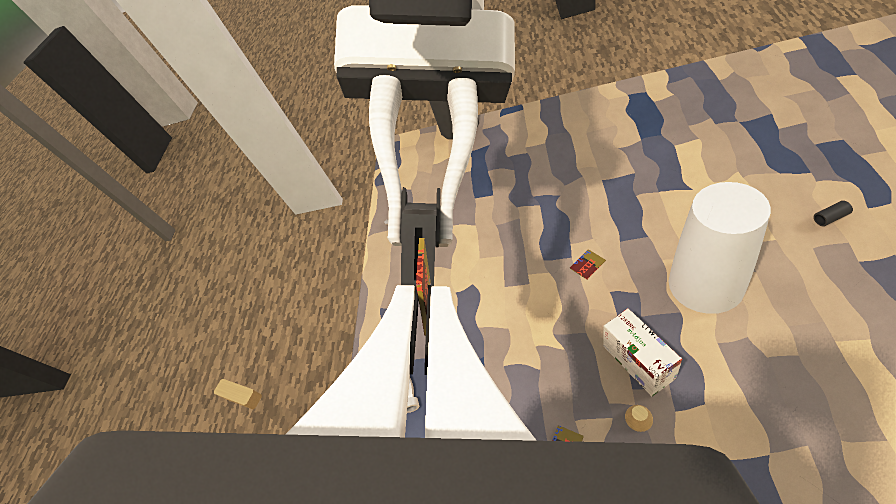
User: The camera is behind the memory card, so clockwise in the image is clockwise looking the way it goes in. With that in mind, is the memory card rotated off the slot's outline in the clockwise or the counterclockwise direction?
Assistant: It's rotated off in the counterclockwise direction.
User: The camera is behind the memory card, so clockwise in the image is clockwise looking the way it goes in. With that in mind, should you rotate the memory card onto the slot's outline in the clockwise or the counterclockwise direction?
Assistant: Rotate it in the clockwise direction.
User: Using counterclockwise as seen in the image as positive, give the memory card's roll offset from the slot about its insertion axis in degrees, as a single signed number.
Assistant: 8.1
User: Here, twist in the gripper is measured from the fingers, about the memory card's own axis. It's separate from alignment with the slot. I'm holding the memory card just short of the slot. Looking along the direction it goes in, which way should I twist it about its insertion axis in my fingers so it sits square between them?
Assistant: Clockwise
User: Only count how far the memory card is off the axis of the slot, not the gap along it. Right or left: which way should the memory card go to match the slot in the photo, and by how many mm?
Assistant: Left, 3.9 mm
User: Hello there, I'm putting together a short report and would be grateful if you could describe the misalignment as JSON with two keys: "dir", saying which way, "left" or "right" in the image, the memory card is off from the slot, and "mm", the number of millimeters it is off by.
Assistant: {"dir": "right", "mm": 3.9}
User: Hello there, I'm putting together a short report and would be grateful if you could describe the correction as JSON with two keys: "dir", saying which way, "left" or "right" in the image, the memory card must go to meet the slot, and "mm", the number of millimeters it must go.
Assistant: {"dir": "left", "mm": 3.9}
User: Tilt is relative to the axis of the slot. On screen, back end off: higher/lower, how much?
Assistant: Lower, 18.5°
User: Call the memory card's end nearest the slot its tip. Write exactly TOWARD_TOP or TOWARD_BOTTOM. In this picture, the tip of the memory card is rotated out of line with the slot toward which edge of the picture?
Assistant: TOWARD_TOP
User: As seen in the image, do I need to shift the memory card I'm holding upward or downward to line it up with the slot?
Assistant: downward
